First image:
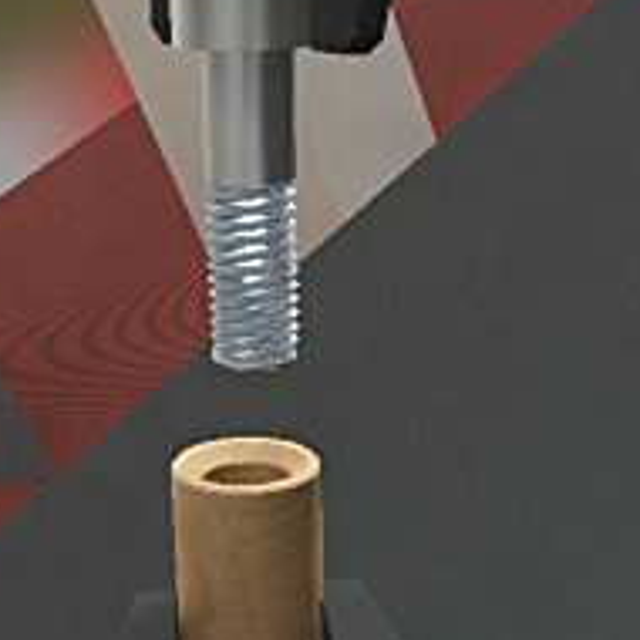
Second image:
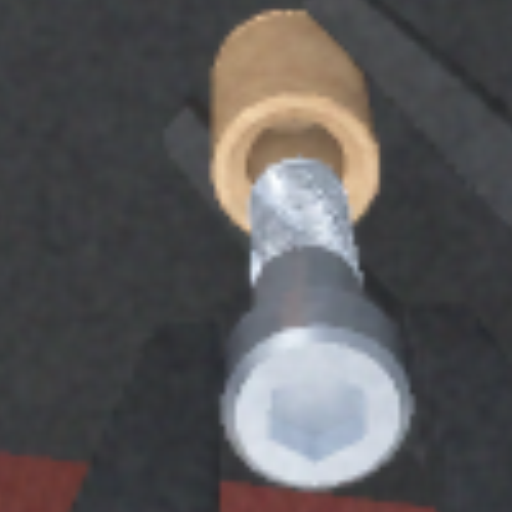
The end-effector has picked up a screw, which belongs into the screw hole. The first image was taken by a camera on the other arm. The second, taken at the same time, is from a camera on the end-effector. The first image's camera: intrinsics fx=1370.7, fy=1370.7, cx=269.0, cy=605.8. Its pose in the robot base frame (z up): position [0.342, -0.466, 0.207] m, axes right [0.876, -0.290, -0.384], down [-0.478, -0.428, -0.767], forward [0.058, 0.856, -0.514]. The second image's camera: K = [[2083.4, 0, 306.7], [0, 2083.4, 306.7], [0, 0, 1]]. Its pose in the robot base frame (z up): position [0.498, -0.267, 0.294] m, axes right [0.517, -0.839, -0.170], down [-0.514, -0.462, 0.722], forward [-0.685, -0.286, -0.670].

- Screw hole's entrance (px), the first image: x=245, y=462
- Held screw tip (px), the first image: x=254, y=358
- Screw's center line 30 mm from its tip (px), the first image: x=248, y=76
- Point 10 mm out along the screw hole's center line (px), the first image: x=243, y=379
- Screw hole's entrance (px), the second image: x=296, y=173
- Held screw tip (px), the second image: x=298, y=201
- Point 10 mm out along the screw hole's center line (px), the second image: x=300, y=214
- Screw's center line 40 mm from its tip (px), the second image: x=317, y=409
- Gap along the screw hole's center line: 11.8 mm
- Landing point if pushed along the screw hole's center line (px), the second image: x=294, y=152
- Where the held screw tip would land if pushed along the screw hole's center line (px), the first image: x=257, y=456

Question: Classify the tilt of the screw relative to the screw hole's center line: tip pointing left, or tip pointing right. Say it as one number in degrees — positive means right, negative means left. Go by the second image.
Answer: 0

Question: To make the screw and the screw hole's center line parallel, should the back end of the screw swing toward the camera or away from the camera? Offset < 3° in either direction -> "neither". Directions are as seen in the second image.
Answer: neither

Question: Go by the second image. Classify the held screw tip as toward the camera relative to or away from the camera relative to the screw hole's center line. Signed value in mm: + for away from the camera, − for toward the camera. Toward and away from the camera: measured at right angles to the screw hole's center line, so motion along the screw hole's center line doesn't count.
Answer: -2.3

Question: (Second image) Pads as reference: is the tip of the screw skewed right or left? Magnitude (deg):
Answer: 0°

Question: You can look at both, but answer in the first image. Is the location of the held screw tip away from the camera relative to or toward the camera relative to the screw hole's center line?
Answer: Away

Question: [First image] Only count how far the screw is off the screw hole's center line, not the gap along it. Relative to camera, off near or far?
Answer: Far
